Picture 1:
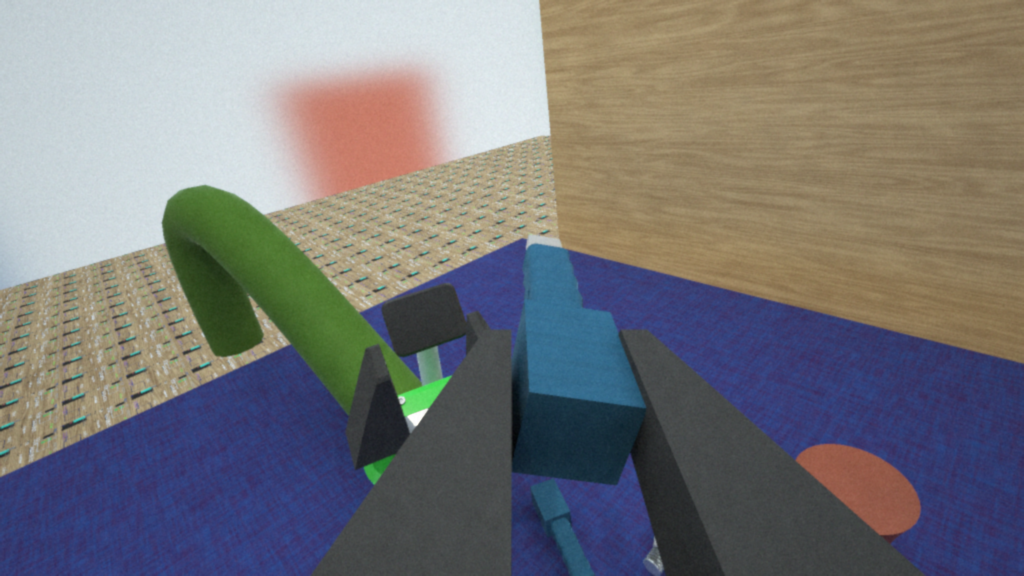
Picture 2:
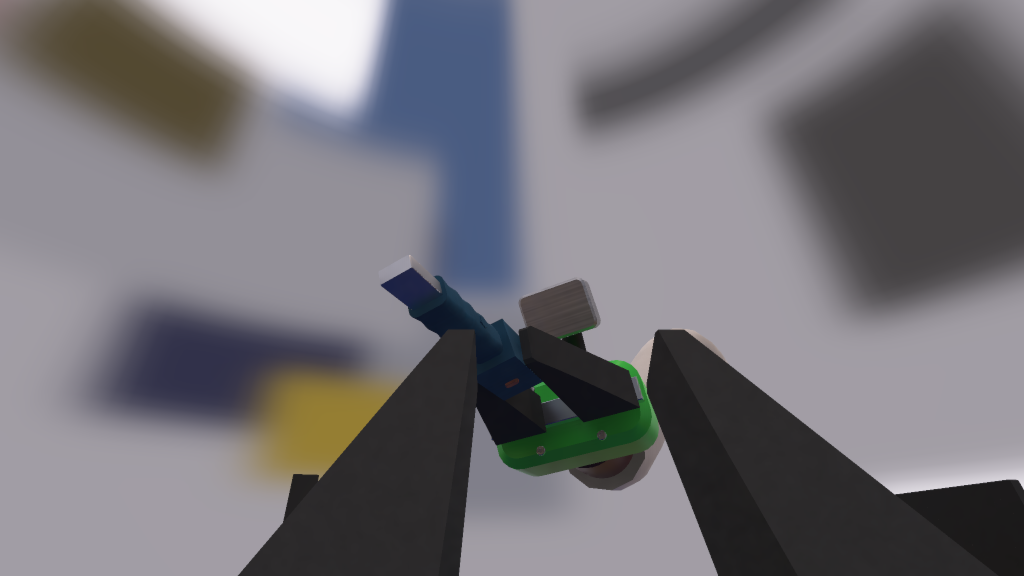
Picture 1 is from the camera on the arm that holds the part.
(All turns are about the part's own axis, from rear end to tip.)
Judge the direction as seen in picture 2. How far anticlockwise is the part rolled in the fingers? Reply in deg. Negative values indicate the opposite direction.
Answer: 10
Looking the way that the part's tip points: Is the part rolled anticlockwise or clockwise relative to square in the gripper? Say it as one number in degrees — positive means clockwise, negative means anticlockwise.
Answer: 10
